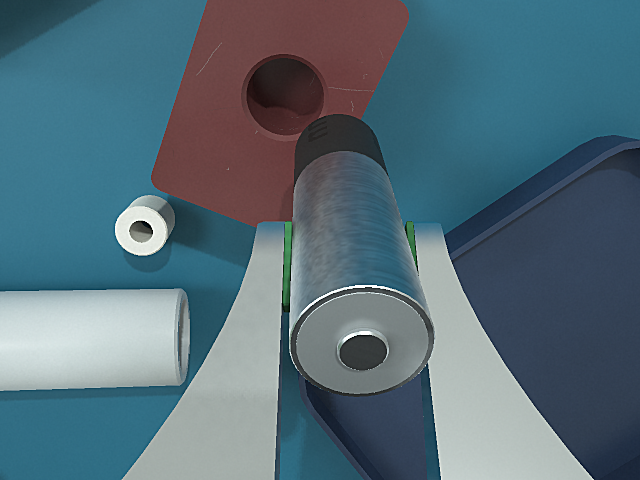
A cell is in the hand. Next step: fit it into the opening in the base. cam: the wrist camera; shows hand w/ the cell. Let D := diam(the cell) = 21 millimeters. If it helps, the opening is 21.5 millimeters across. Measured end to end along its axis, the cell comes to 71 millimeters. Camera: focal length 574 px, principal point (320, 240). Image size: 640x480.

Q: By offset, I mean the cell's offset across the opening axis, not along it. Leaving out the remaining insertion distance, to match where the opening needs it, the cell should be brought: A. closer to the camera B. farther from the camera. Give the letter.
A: A

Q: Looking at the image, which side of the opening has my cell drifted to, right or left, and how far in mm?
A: Right, 14.3 mm

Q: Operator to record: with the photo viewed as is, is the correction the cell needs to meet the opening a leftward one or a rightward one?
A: Leftward

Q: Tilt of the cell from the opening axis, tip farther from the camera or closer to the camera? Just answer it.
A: Closer

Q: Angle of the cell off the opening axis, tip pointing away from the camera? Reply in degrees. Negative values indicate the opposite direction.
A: -2
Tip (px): (337, 154)
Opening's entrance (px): (285, 99)
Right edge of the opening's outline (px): (324, 101)
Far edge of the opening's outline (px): (284, 136)
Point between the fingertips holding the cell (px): (348, 225)
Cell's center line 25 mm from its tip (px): (343, 201)
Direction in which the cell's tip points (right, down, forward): [-0.03, -0.52, 0.85]
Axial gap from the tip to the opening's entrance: 22.2 mm
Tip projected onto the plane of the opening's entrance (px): (335, 126)
